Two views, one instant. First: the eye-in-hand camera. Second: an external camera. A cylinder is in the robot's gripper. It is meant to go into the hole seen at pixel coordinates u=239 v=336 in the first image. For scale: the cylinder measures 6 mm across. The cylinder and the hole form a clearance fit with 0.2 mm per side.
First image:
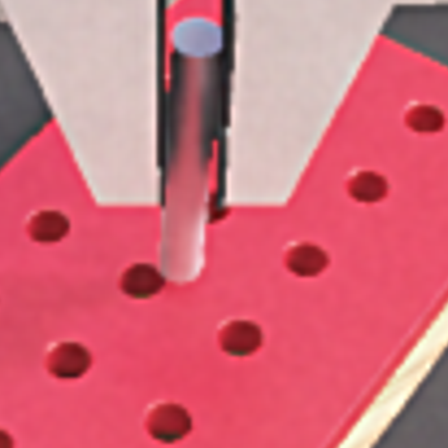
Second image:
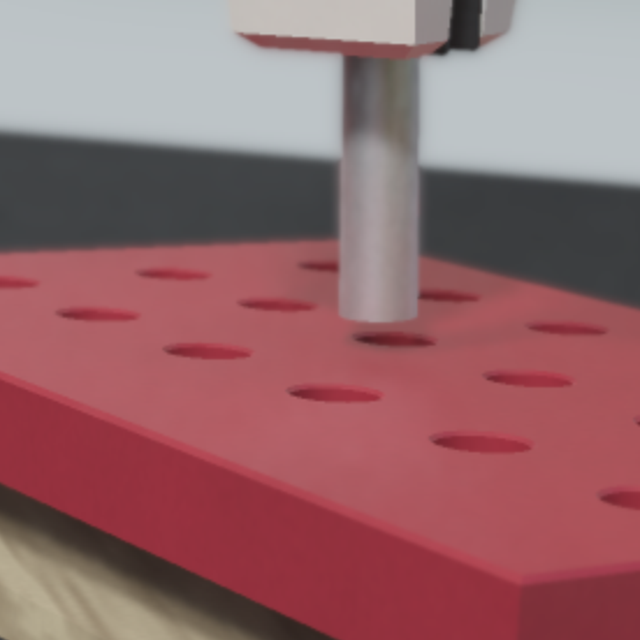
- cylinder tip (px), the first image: [179, 265]
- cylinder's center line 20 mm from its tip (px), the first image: [187, 167]
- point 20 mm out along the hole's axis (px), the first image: [248, 240]
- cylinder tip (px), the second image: [378, 314]
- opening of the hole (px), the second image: [208, 350]
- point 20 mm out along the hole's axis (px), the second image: [220, 82]
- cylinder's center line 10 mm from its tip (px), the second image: [379, 183]
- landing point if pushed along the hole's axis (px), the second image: [376, 349]
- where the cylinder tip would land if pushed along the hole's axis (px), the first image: [179, 277]
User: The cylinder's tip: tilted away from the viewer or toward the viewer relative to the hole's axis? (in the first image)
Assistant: away
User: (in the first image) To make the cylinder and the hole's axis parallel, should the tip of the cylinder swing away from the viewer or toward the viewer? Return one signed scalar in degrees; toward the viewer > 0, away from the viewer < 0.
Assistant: 2
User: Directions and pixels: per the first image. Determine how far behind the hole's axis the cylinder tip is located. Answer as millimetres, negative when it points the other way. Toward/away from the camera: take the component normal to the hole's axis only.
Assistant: 9.8
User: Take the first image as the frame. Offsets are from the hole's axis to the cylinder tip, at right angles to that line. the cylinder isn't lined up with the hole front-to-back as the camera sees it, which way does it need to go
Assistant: forward, toward the camera
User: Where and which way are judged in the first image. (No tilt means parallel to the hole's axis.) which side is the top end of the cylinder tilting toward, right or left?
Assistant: right
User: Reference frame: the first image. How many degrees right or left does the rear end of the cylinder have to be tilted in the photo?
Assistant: 2° left.
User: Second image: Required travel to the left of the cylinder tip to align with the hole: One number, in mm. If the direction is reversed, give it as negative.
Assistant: 12.6
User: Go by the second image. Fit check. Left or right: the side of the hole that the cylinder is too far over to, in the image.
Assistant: Right
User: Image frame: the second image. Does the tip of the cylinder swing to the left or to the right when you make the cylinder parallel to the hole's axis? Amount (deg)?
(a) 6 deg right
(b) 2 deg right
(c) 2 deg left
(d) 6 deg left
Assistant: c
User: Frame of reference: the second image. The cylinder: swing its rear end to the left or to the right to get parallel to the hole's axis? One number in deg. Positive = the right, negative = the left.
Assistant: 2
